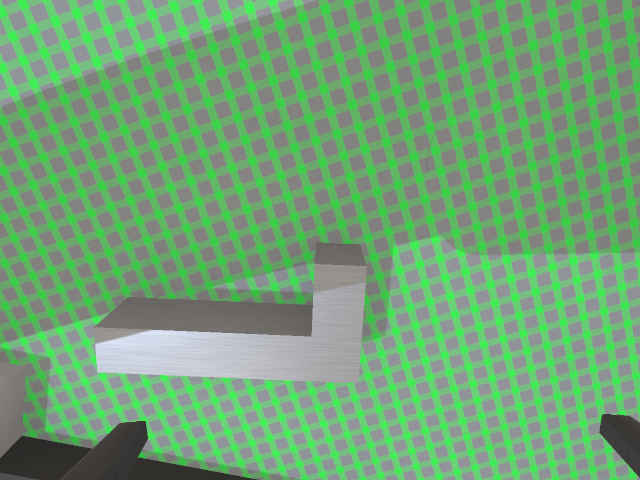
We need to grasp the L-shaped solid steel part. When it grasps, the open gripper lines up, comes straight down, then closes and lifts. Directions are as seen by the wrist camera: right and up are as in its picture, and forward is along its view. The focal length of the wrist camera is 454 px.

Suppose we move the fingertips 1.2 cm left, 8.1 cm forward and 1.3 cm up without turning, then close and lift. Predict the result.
A finger hits the L-shaped solid steel part on the way in.

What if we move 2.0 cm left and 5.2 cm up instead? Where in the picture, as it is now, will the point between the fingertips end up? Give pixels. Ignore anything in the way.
(286, 201)

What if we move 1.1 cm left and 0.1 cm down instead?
(326, 429)

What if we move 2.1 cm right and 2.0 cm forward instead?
(439, 397)

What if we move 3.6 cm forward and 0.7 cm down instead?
(358, 401)

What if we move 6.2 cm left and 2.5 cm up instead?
(105, 317)

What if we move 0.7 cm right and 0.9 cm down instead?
(402, 464)

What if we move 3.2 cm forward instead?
(359, 382)

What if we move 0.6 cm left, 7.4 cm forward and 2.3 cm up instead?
(335, 290)
